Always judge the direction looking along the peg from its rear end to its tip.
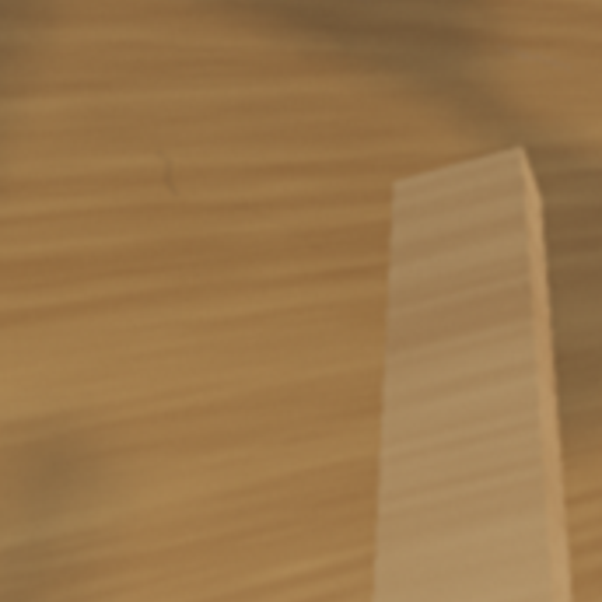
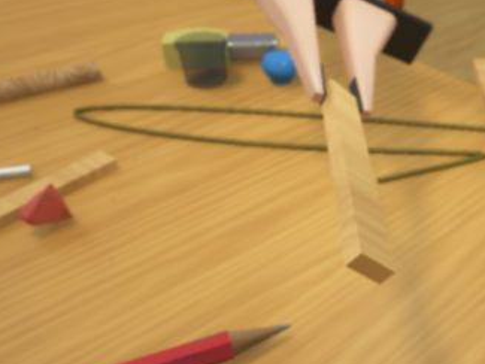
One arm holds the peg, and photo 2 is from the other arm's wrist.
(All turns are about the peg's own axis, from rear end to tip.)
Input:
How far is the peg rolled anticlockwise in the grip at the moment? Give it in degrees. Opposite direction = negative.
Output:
17
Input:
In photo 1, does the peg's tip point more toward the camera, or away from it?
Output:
Away
